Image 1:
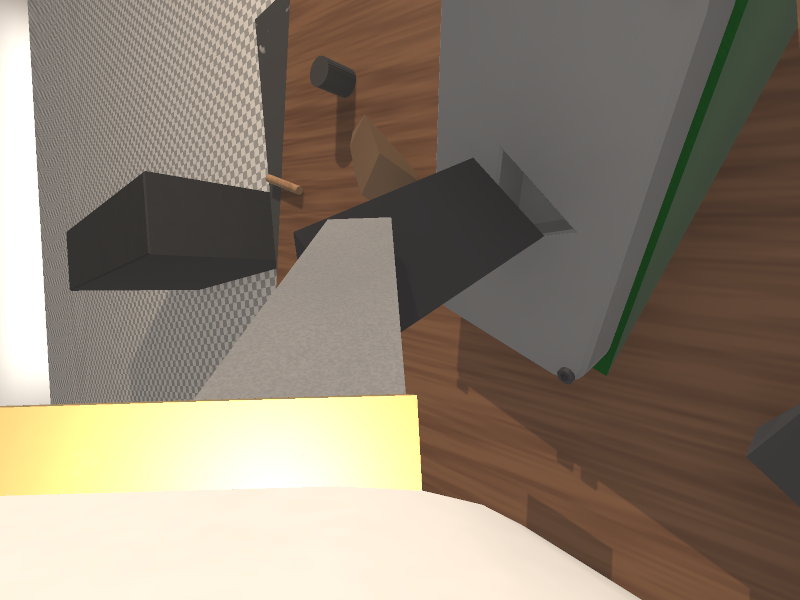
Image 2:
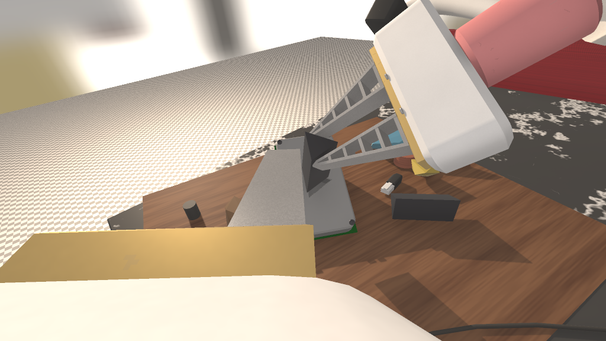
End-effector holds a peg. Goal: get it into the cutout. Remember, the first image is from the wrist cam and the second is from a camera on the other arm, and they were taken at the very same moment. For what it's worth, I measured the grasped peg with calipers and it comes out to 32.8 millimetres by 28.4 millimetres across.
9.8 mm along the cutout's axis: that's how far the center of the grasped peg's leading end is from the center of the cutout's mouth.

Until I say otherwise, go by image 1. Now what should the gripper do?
Swing the peg's back end 4° further from the camera, pivoting on its leading end. Move the peg 2 mm toward the bottom of the picture and 2 mm nearer to the camera. Then push it straight in.
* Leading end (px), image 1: [491, 215]
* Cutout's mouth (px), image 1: [518, 208]
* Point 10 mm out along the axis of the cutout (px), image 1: [499, 219]
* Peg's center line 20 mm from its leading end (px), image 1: [452, 237]
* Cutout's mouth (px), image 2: [314, 182]
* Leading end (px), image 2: [312, 178]
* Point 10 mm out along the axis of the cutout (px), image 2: [315, 178]
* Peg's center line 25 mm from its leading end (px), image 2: [314, 167]
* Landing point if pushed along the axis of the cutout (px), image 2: [312, 182]
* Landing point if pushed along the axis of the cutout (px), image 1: [510, 205]
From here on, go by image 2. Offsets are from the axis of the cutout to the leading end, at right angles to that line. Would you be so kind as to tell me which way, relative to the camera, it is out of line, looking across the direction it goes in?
Toward the camera
